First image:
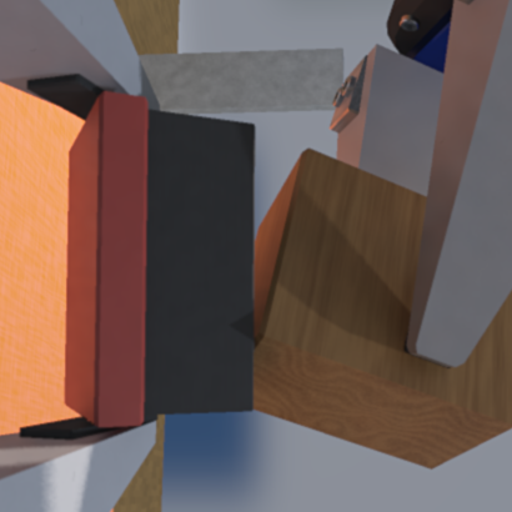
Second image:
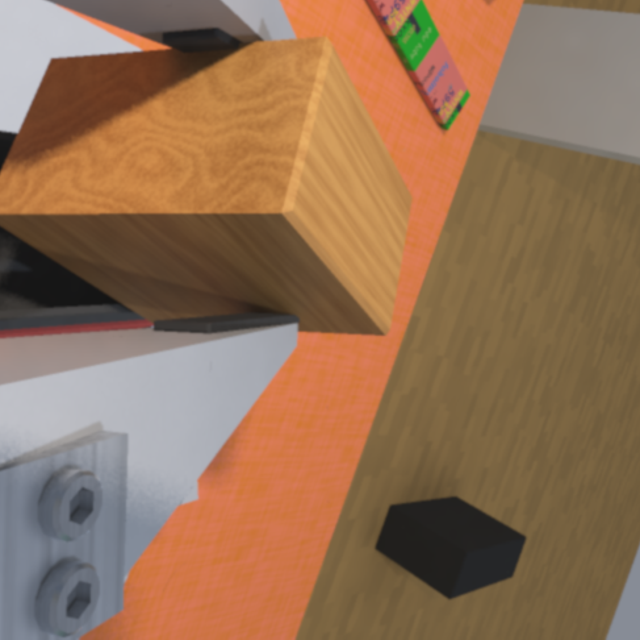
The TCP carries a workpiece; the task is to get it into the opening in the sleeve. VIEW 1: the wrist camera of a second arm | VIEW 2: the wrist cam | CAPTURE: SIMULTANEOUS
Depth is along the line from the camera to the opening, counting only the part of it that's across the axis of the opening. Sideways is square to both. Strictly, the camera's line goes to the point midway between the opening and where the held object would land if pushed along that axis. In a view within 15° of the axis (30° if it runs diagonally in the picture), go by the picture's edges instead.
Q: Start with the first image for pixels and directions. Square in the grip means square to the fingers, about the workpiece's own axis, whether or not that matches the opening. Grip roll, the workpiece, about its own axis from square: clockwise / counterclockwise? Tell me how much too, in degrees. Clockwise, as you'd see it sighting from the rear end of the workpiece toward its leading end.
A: clockwise, 24°
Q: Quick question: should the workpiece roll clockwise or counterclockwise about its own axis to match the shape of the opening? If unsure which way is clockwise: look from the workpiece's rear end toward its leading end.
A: counterclockwise
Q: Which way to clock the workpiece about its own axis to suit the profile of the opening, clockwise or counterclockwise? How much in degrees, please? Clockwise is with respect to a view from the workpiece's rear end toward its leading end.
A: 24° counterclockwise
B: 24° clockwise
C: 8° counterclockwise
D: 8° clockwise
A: A
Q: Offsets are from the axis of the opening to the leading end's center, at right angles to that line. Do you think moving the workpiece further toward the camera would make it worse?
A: No
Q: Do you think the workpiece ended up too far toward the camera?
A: No
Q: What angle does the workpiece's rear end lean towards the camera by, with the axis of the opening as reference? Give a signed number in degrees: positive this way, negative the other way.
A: 13
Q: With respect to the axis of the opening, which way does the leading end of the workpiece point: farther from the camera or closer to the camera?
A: farther
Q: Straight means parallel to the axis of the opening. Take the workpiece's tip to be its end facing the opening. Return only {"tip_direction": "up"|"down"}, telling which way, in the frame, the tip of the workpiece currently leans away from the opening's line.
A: {"tip_direction": "up"}
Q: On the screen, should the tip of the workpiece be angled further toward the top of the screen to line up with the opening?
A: No
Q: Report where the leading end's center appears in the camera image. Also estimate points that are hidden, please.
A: [258, 271]
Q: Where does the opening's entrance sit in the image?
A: [222, 274]
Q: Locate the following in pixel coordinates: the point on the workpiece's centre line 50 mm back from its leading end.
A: [464, 348]
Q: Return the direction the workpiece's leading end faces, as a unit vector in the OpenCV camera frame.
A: [-0.92, -0.34, -0.18]
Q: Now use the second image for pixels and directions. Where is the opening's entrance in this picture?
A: [86, 226]
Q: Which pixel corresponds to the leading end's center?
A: [104, 204]
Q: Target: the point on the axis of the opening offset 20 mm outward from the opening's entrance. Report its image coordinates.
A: [144, 204]
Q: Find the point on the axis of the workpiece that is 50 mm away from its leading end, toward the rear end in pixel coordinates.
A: [345, 202]
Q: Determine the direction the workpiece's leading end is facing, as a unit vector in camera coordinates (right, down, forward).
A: [-0.96, -0.02, 0.29]
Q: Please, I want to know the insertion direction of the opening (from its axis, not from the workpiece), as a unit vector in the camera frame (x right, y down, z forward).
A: [-0.80, 0.18, 0.58]
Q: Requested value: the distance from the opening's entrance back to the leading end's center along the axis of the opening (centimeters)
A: 0.90 cm
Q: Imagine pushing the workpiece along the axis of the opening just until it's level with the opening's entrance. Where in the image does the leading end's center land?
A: [79, 214]
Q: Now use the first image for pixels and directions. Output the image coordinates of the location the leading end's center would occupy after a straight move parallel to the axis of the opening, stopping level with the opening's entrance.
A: [218, 269]
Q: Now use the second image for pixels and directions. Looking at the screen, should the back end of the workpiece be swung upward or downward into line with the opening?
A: upward
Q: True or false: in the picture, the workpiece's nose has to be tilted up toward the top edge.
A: False
